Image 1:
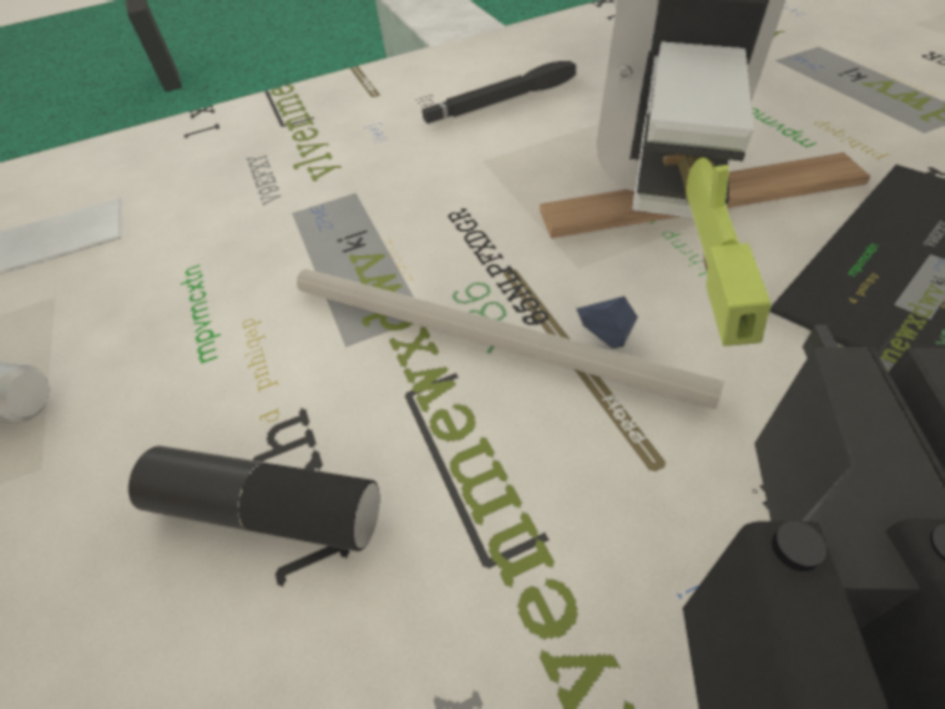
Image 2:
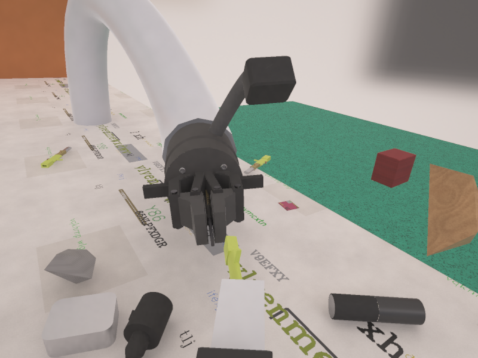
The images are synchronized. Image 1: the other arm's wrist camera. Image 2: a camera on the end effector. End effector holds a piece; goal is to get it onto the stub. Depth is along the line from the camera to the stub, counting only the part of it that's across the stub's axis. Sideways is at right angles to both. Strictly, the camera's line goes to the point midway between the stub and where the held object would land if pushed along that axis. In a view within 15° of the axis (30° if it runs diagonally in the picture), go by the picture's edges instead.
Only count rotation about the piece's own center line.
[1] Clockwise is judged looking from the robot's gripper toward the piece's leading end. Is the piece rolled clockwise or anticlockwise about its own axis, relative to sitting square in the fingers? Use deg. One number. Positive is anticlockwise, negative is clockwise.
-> -11
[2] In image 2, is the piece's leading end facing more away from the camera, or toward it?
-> Away
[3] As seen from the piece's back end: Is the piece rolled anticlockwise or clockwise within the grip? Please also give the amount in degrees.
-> Clockwise, 11°
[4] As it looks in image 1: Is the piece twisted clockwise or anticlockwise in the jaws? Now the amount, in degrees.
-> Anticlockwise, 11°
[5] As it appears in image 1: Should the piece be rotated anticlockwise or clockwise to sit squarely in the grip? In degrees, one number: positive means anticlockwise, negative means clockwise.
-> -11
